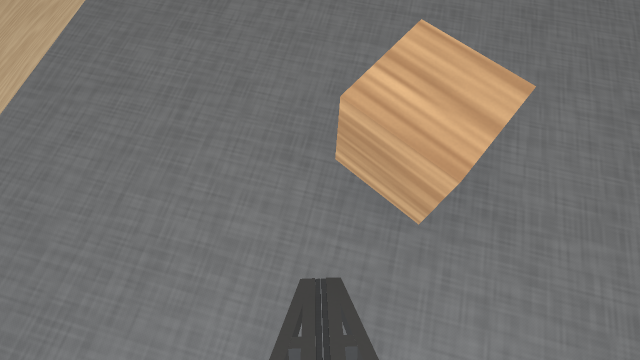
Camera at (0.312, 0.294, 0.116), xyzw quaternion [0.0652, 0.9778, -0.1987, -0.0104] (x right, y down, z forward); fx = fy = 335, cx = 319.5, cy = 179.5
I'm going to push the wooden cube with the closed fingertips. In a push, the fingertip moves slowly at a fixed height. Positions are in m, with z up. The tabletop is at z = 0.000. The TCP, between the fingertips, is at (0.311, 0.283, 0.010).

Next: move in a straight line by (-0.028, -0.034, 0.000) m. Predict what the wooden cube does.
It slides along with almost no turn.
